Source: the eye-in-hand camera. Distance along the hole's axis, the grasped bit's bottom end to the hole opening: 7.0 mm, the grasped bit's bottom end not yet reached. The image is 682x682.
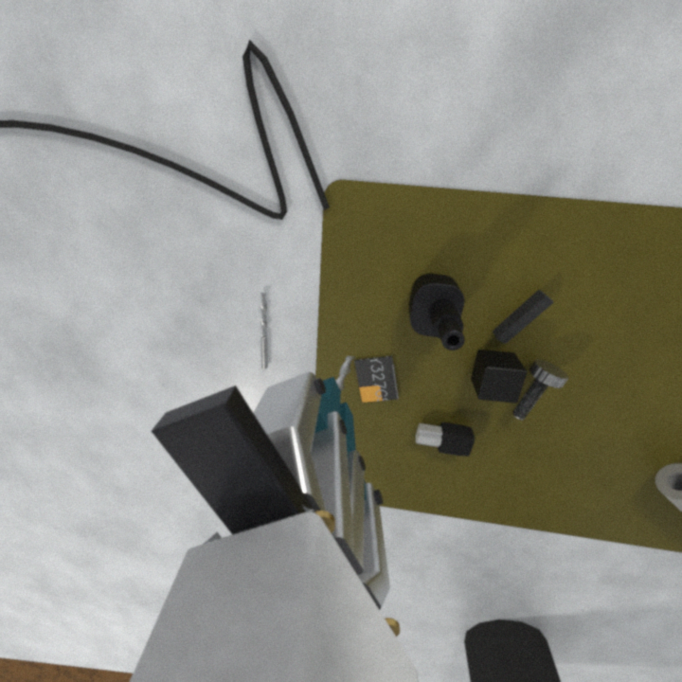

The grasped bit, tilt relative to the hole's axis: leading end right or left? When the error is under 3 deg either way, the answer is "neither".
right

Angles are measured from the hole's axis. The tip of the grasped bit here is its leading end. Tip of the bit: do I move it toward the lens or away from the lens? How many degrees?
Away from the lens, 5°

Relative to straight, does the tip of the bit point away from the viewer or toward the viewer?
toward

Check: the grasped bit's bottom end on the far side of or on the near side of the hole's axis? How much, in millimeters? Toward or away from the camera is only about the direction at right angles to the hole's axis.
far side, 1 mm

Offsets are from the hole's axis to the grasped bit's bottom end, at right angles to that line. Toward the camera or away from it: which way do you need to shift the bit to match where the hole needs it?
Toward

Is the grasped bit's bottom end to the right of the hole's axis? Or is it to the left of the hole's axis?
left

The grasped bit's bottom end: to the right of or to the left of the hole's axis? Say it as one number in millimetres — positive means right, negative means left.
-45

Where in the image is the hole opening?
[453, 341]

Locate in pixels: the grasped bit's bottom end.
[350, 357]

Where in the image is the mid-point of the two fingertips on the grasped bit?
[329, 401]

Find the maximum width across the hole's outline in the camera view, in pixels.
13 px

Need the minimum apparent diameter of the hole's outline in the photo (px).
11 px

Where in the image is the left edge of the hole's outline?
[447, 341]

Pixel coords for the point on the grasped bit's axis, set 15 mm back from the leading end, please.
[341, 379]

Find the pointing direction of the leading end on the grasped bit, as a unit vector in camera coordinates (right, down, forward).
[0.25, -0.52, 0.82]

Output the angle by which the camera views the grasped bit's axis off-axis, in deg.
38 deg

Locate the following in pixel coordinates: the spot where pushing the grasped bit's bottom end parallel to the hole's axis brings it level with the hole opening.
[351, 350]

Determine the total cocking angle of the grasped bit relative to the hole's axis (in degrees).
10 deg

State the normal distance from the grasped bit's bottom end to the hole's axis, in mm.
45 mm
